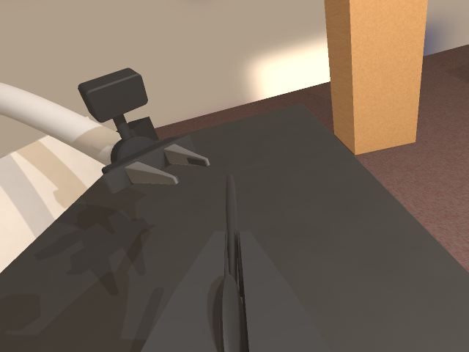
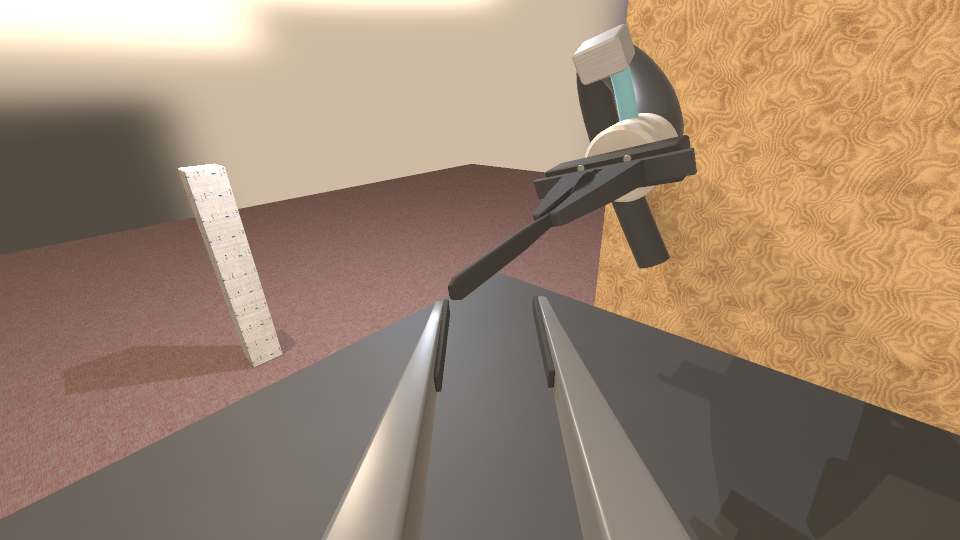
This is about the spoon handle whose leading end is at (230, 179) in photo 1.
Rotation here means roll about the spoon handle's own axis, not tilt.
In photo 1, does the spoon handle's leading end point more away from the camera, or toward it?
away
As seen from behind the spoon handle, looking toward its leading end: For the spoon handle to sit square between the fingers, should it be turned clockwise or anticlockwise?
clockwise
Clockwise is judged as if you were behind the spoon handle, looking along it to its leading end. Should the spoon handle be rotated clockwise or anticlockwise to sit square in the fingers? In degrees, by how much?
clockwise, 16°
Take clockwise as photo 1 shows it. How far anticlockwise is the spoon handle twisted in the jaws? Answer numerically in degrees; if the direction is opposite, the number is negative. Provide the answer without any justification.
16
